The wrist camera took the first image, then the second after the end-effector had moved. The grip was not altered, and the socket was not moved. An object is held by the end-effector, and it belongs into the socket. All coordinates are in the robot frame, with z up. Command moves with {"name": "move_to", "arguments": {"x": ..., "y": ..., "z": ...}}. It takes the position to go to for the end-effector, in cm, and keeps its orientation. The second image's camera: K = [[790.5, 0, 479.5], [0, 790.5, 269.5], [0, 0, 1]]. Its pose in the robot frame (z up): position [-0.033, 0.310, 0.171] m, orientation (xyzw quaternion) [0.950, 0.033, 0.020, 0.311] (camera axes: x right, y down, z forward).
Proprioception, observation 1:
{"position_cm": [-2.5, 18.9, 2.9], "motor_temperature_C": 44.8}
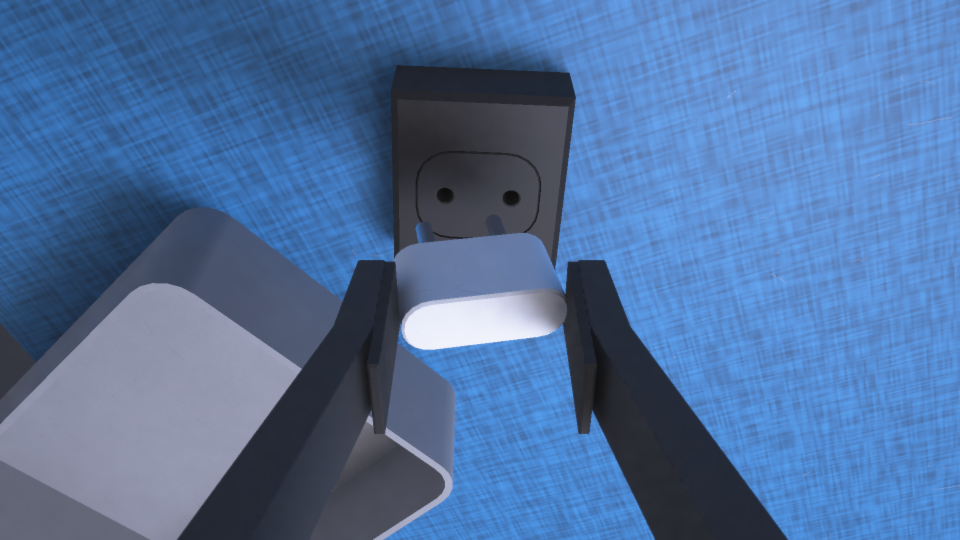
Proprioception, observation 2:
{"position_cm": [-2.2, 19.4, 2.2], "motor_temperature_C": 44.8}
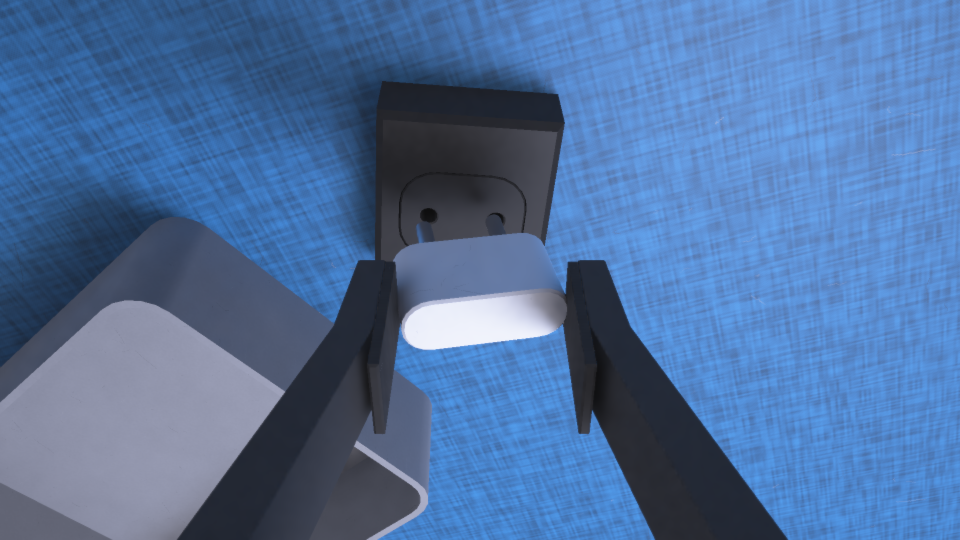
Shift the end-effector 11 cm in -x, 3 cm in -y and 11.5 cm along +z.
{"name": "move_to", "arguments": {"x": -13.2, "y": 16.4, "z": 13.7}}

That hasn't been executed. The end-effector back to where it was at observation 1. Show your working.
Now at [-2.2, 19.4, 2.2]
Move by [-0.3, -0.5, 0.7]
x: -2.2 - 0.3 = -2.5
y: 19.4 - 0.5 = 18.9
z: 2.2 + 0.7 = 2.9
So: {"name": "move_to", "arguments": {"x": -2.5, "y": 18.9, "z": 2.9}}
